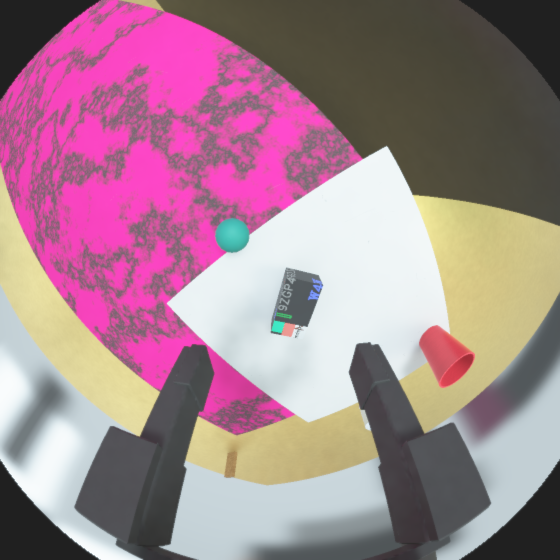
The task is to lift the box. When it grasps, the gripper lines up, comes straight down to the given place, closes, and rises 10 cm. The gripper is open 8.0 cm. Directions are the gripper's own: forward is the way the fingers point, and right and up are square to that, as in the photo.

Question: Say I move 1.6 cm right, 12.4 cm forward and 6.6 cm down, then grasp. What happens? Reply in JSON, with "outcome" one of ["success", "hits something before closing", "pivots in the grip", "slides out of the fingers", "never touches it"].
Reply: {"outcome": "success"}
